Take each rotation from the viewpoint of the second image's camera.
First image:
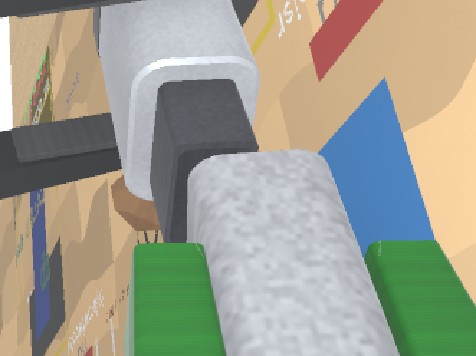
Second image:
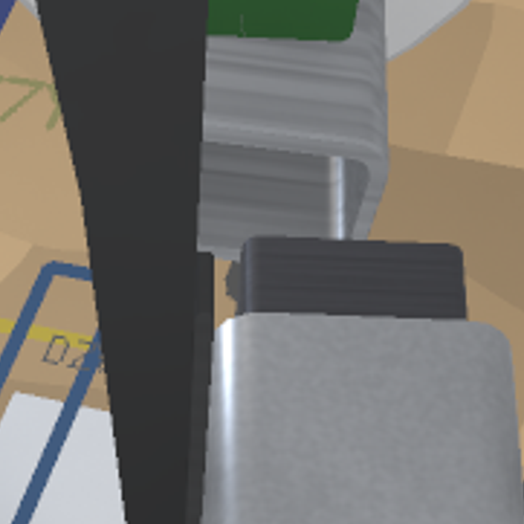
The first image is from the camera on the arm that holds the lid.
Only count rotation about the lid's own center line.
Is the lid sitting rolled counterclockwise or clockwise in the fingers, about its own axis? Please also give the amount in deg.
clockwise, 5°
